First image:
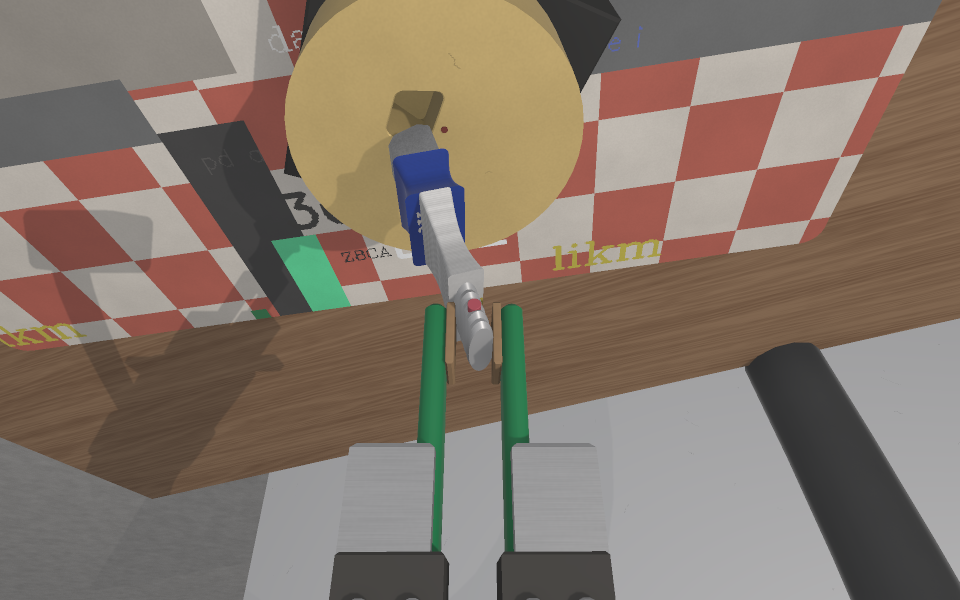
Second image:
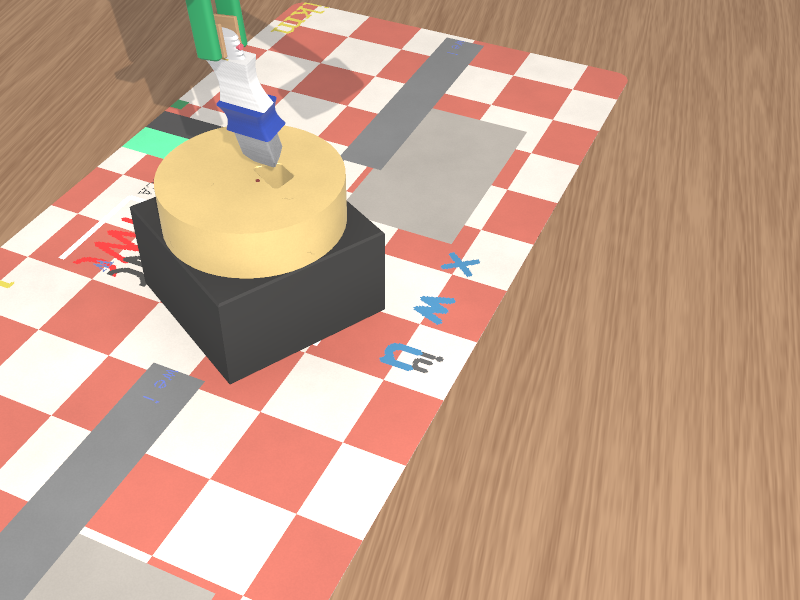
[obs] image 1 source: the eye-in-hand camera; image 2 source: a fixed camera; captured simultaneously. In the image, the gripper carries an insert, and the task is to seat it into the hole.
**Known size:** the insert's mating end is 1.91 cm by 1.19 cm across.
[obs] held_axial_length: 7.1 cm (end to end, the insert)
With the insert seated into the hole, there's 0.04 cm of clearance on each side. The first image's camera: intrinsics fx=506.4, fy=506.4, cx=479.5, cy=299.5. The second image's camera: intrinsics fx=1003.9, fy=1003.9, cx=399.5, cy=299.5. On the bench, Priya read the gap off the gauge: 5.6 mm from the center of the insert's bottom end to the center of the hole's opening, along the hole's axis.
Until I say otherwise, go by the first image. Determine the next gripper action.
Tilt the insert's tail end 13.7° left and 3.2° to the near side, pivoting on its leading end. Roll it 21.4° clockwise, as seen from its tail end. Shift the insert 1.2 mm right and 5.3 mm to the near side. Then guide it straight in.
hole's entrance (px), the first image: x=412, y=119
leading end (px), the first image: x=407, y=146
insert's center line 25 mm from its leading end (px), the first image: x=428, y=204
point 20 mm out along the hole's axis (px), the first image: x=411, y=159
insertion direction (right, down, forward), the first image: [-0.07, -0.75, 0.66]
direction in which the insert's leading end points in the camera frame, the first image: [-0.30, -0.77, 0.56]
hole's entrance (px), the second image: x=275, y=173
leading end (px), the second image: x=268, y=158
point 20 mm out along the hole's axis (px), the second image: x=272, y=137
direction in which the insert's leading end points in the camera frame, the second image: [0.18, 0.62, 0.76]
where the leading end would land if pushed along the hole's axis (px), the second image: x=269, y=168
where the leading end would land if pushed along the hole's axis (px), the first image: x=407, y=135

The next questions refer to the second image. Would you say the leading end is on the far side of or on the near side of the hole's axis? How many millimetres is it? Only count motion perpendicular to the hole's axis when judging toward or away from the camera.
far side, 4.8 mm

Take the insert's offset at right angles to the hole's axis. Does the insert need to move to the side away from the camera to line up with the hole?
No
